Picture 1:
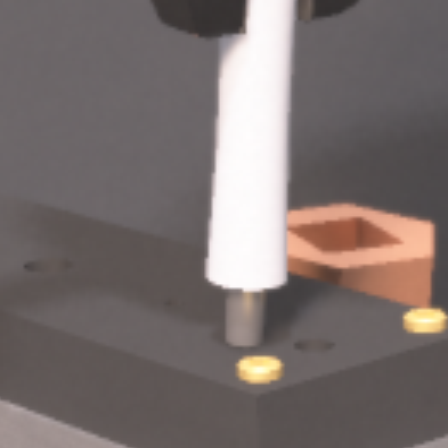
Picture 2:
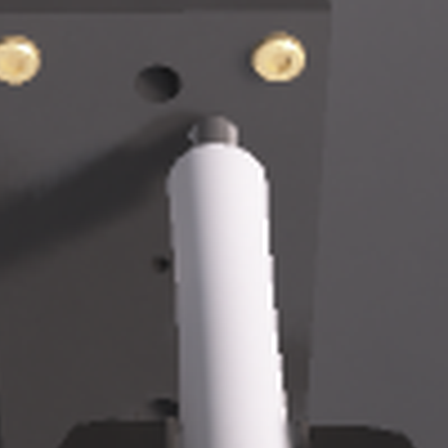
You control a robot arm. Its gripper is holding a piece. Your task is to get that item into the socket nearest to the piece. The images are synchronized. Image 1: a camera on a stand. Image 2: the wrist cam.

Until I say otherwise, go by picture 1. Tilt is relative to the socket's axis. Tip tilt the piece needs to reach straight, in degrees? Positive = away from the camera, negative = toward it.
-3°
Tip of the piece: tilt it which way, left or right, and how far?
4° to the right
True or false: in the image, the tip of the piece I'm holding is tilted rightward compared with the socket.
False
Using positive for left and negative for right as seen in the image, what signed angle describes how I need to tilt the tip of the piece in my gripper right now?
-4°
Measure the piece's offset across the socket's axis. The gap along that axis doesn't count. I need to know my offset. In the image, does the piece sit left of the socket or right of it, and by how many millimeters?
Left of it, 9 mm
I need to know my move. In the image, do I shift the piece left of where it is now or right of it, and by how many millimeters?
Right of it, 9 mm
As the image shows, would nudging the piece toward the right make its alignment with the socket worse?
No
